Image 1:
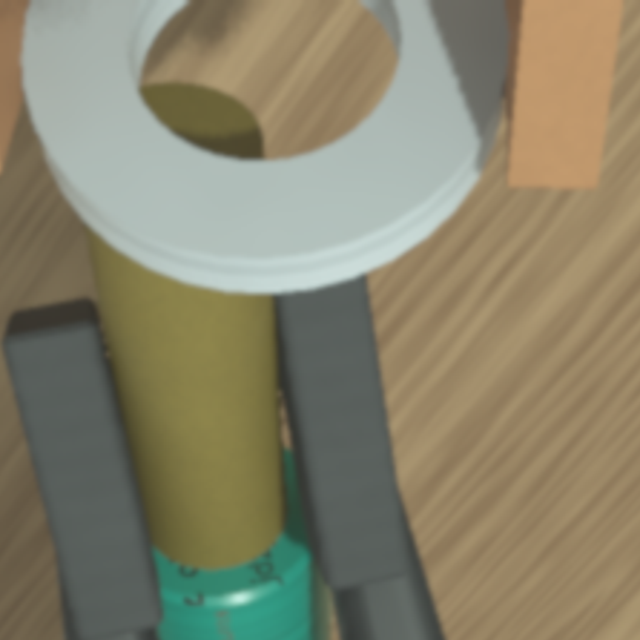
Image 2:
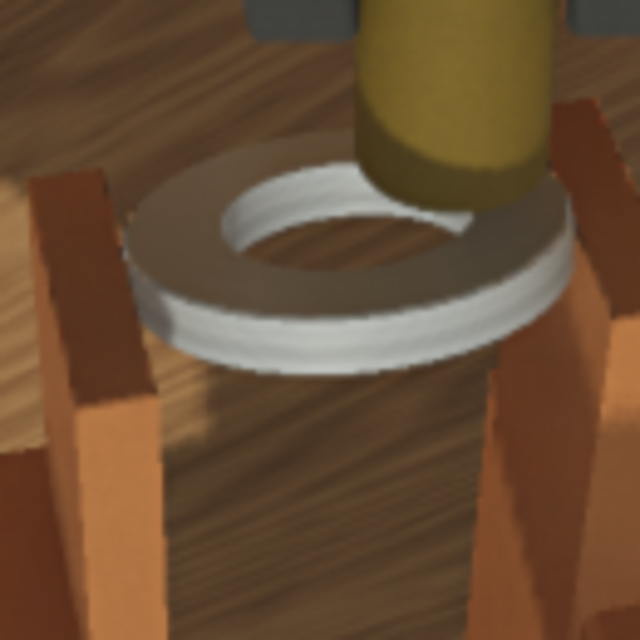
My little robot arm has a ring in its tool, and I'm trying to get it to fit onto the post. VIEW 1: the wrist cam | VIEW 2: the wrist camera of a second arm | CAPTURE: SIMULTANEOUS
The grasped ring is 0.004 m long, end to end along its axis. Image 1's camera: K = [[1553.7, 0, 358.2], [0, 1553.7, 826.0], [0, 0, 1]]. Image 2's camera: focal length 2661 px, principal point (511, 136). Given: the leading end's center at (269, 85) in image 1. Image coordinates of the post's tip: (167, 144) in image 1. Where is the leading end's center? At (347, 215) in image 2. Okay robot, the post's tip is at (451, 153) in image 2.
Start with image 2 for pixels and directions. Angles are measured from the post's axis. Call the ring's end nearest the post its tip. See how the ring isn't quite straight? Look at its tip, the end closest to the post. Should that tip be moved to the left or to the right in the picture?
Right
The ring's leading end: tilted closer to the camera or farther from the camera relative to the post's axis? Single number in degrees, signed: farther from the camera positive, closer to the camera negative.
14.5
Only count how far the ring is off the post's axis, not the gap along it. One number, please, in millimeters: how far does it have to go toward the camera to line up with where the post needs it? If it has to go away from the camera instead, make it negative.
-2 mm
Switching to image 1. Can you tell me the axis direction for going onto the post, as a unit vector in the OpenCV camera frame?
[0.00, 0.48, 0.88]
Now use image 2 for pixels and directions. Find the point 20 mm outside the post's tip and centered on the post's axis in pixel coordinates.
(445, 353)
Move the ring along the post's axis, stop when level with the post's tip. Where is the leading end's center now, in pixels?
(347, 164)
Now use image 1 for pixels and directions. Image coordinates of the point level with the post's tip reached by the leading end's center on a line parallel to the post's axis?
(273, 143)
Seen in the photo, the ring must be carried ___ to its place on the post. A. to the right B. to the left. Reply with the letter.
B
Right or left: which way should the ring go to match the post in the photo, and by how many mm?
Left, 8 mm
